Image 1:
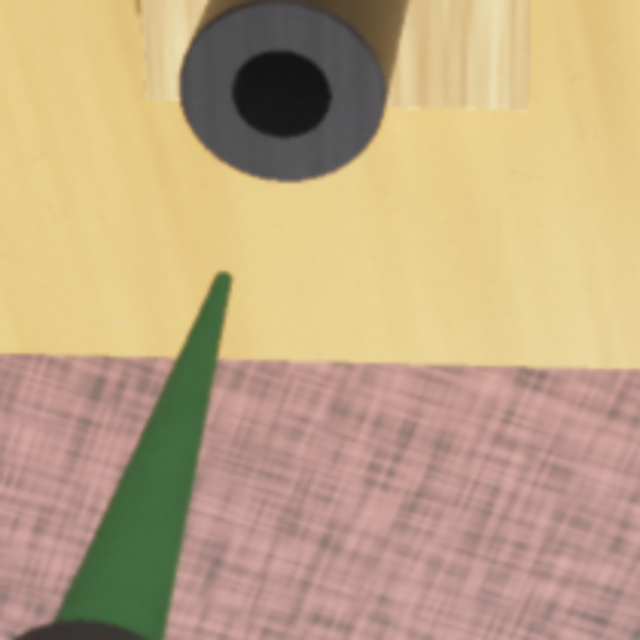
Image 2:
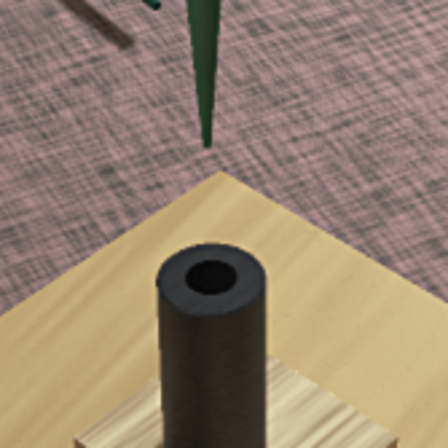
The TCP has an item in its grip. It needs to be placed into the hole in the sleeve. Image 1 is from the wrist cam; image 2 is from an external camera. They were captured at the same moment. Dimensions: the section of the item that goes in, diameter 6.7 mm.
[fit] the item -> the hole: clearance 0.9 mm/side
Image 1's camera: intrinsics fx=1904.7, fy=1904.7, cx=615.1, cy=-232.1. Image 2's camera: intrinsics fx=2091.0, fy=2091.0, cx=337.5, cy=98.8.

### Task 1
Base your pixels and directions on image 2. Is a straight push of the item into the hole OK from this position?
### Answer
Yes. It's lined up and straight, so push it straight in.
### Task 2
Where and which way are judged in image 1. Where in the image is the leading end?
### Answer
[223, 278]
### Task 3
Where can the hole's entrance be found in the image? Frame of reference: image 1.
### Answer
[281, 94]
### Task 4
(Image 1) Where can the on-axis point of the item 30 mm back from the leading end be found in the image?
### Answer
[123, 588]
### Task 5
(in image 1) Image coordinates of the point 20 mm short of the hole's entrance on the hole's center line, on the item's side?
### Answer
[238, 226]
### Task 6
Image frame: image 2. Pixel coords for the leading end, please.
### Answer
[206, 145]
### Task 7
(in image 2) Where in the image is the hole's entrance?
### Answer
[211, 277]
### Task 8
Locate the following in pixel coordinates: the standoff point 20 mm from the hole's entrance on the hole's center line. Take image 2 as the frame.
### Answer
[209, 180]
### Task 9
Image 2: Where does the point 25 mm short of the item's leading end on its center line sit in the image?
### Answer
[204, 10]
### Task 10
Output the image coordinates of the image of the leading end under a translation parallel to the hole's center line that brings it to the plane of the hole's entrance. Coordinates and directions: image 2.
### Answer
[209, 277]
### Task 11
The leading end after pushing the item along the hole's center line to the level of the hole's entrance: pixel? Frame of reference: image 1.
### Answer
[283, 92]
